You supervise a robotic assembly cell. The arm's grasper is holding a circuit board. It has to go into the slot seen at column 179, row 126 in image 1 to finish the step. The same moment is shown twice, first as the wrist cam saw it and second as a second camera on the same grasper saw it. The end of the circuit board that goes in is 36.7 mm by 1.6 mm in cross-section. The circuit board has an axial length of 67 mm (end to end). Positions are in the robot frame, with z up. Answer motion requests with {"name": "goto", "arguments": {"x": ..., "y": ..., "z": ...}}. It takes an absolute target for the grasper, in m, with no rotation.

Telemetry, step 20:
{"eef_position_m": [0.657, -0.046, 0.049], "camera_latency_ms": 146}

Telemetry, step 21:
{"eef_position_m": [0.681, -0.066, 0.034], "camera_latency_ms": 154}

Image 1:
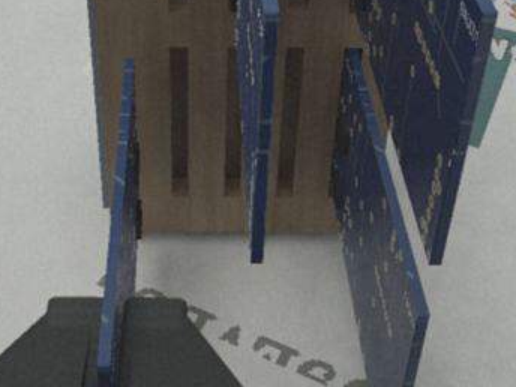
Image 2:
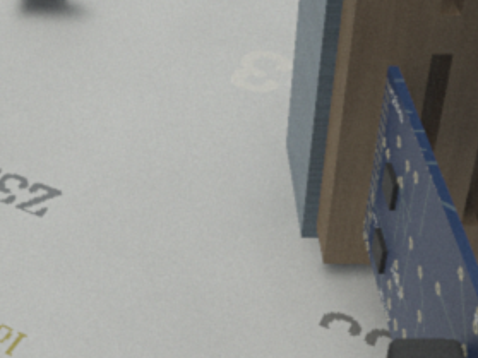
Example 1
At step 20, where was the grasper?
[0.657, -0.046, 0.049]

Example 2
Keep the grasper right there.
{"name": "goto", "arguments": {"x": 0.681, "y": -0.066, "z": 0.034}}
